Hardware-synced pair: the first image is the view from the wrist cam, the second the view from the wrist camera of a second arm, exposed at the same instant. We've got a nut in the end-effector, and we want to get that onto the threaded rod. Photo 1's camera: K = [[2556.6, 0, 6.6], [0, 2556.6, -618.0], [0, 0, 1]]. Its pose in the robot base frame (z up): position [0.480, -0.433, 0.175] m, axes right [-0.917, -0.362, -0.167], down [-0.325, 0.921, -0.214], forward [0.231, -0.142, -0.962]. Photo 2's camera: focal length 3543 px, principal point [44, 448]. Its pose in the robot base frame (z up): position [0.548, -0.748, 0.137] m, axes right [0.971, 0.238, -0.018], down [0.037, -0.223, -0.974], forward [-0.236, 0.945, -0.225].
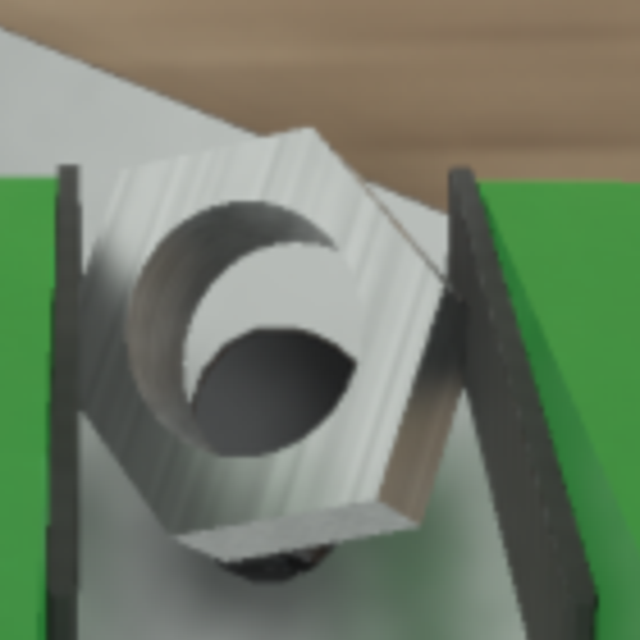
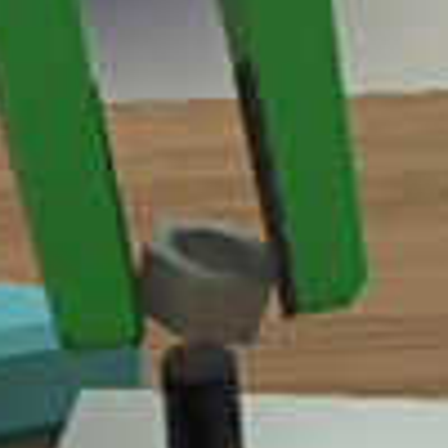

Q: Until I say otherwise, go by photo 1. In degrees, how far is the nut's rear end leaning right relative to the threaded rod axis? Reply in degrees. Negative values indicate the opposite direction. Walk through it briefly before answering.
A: Leading end at [294, 362]
10 mm back along its center line: [215, 307]
If it were straight, that would be at [313, 306]
The difference has a component of 96.8 px left
At about 29.01 px/mm, that's 96.8 / 29.01 = 3.3 mm
Its rear end leans asin(3.3 / 10) = 19° that way, so its leading end points right
So: -19

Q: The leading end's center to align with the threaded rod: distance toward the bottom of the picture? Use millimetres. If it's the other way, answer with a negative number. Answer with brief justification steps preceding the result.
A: Leading end at [294, 362], threaded rod at [287, 426]
Gap along the axis ≈ 6.3 mm
Pushed straight on, it lands at [284, 393]
Its miss has a component of 33.0 px toward the top of the picture
Scale that way ≈ 26.78 px/mm
Offset = 33.0 / 26.78 = 1.2 mm
So: 1.2

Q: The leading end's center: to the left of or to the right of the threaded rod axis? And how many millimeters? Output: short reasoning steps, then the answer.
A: Leading end at [294, 362], threaded rod at [287, 426]
Gap along the axis ≈ 6.3 mm
Pushed straight on, it lands at [284, 393]
Its miss has a component of 1.1 px left
Scale that way ≈ 25.22 px/mm
Offset = 1.1 / 25.22 = 0.0 mm
So: 0.0 mm

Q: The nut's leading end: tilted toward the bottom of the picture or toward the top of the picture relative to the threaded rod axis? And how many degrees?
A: down, 1°
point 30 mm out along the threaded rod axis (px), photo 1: [351, 251]
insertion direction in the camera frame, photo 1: [0.03, 0.52, 0.85]
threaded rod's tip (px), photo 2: [197, 359]
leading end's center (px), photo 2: [196, 310]
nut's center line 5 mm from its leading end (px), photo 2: [209, 265]
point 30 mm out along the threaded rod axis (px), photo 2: [173, 88]
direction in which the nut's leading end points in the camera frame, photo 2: [-0.23, 0.84, 0.48]
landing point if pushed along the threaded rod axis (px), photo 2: [201, 365]

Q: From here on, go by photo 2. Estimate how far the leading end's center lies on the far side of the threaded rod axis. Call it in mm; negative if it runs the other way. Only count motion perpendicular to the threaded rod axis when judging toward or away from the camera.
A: -1.2

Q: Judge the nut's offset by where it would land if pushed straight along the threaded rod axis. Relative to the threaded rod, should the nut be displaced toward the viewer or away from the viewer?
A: Away from the viewer
